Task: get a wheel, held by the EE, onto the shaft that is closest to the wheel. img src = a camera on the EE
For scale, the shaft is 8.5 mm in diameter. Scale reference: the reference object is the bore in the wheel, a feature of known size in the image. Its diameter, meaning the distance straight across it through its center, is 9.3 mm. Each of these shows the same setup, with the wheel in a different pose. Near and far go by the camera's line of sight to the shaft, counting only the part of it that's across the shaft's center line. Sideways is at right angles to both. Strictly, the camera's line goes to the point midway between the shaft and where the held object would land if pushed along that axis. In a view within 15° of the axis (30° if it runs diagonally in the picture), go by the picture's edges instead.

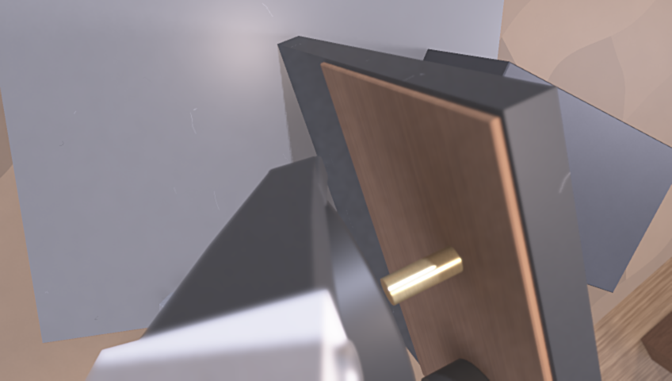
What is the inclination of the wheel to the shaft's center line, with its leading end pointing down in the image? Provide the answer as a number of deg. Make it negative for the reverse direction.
0

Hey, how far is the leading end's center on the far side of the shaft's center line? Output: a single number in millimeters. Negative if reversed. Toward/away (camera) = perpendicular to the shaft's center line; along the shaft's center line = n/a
-18.6

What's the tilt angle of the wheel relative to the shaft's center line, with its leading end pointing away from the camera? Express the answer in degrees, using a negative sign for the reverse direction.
0
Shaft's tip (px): [387, 291]
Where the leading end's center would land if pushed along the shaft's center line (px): [395, 277]

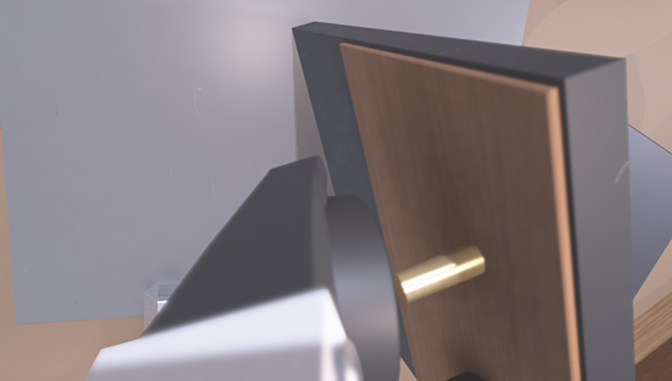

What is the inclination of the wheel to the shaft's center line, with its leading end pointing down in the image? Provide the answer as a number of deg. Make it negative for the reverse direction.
+14

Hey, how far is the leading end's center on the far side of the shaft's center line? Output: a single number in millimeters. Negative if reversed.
-0.3

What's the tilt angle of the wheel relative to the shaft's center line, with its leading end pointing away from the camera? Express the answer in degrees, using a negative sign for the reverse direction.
+7
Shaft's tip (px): [399, 288]
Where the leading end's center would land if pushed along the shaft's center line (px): [400, 289]

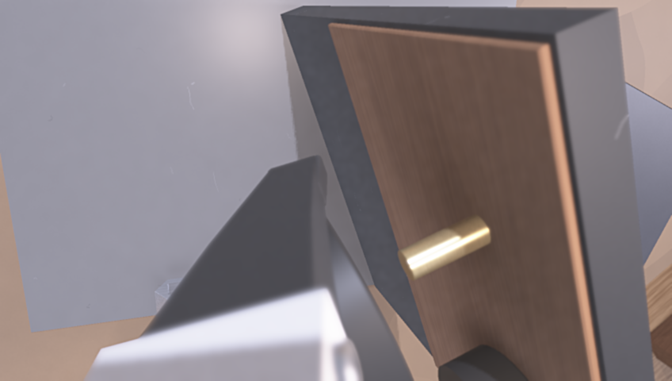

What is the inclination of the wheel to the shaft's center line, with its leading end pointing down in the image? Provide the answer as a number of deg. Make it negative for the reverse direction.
-3

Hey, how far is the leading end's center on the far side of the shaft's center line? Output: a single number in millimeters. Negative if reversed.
+0.7

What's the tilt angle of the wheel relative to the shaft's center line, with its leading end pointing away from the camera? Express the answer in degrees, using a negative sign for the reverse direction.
-4
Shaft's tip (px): [405, 265]
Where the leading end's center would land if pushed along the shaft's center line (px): [407, 269]

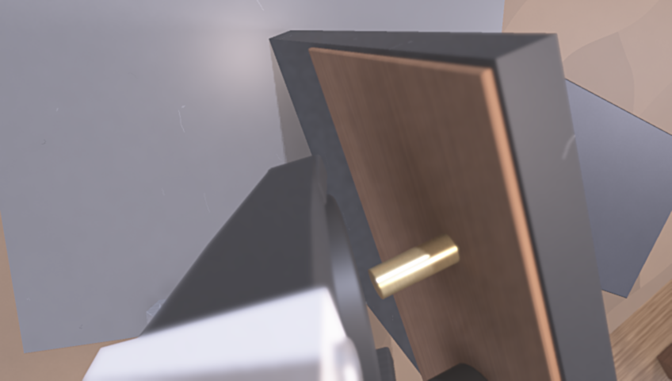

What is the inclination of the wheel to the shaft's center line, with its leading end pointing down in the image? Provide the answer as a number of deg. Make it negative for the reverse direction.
+13

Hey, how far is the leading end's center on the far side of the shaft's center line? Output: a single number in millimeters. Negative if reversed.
-2.5

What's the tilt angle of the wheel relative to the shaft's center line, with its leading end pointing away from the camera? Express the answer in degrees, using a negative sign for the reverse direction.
-3
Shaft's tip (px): [375, 284]
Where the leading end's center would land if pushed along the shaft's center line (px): [380, 289]

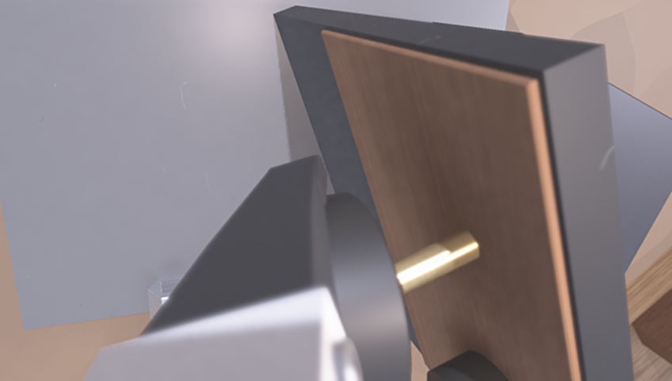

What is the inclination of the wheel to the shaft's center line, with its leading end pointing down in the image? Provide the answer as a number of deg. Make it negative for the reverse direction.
+13

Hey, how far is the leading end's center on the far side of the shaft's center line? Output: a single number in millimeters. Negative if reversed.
-1.5

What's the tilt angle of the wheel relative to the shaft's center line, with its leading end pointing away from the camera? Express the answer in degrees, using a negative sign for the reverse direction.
+9
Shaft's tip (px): [396, 279]
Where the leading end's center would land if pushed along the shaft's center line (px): [399, 283]

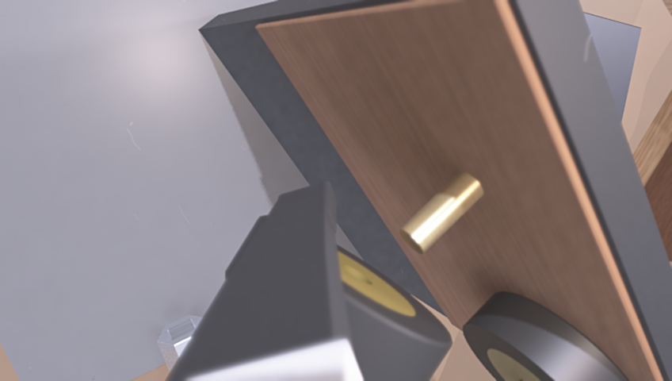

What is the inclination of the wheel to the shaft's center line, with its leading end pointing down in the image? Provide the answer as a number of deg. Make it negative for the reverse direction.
-13

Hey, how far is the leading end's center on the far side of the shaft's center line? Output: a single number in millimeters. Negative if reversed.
+0.8

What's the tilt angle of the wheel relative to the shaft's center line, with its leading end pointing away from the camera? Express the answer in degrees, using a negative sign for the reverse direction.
-19
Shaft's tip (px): [411, 241]
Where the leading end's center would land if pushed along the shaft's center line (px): [400, 232]

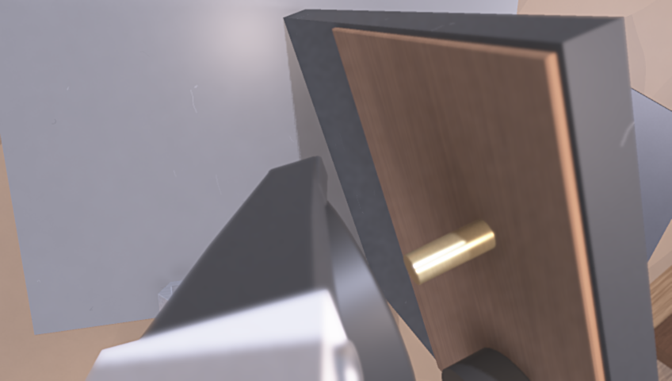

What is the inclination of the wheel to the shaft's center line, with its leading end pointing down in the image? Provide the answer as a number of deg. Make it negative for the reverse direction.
0

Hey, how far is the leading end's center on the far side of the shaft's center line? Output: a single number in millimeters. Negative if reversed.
0.0

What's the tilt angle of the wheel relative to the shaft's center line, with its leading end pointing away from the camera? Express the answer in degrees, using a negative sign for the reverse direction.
0
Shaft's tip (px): [411, 269]
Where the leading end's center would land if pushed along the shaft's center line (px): [411, 269]

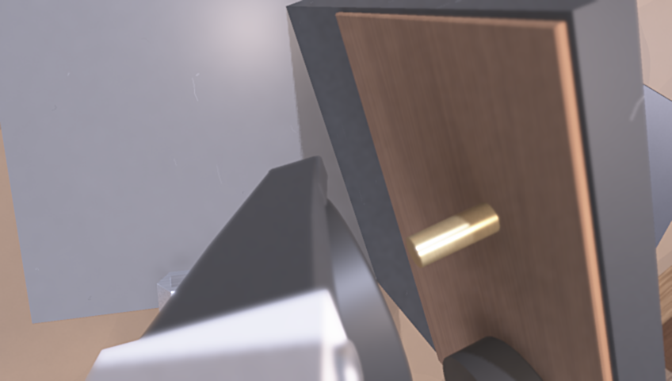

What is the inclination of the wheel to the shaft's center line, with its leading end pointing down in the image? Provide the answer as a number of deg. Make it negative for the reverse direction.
+1

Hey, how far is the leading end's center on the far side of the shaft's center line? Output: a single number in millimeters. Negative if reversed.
+3.4
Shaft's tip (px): [413, 252]
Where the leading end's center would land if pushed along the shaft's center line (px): [417, 268]
